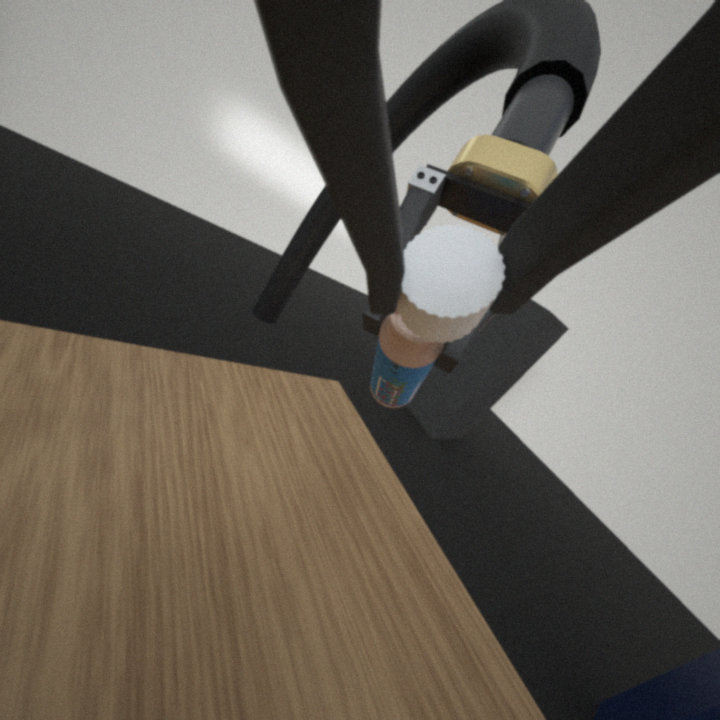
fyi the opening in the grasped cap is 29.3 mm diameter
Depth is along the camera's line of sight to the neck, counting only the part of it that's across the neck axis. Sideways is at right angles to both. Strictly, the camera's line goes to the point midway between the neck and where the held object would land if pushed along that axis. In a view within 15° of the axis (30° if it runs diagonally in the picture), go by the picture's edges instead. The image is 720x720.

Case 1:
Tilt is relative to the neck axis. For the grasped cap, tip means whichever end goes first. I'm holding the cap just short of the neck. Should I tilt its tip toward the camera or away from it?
Toward the camera.
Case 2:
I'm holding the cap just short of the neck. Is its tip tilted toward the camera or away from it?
Away from the camera.
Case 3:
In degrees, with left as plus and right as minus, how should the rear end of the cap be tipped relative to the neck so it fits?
-3.7°
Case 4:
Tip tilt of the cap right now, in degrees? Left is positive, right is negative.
-3.7°
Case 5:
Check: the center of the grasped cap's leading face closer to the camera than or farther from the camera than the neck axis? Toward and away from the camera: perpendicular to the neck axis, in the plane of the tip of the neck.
closer
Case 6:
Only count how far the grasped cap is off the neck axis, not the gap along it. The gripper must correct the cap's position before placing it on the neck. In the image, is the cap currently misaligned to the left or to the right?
To the right
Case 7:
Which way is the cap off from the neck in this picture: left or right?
right
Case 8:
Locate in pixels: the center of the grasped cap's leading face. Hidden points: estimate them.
[439, 302]
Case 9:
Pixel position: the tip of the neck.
[419, 315]
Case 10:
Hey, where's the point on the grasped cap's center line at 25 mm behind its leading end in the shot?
[449, 270]
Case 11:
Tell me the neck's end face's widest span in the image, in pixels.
58 px
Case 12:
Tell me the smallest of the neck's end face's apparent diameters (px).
49 px
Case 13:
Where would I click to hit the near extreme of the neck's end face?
[409, 338]
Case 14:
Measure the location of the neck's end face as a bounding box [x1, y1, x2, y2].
[390, 291, 448, 341]
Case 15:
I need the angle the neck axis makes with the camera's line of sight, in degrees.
33.4 degrees
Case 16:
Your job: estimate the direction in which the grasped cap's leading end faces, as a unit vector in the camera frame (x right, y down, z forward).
[0.13, 0.26, 0.96]
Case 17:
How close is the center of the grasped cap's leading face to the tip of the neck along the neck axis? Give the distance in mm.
23 mm
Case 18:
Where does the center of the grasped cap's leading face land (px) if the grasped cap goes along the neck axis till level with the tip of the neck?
[427, 330]
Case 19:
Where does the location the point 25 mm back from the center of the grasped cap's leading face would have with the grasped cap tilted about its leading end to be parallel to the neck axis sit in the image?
[459, 260]
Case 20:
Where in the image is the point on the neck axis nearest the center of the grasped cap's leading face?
[430, 286]
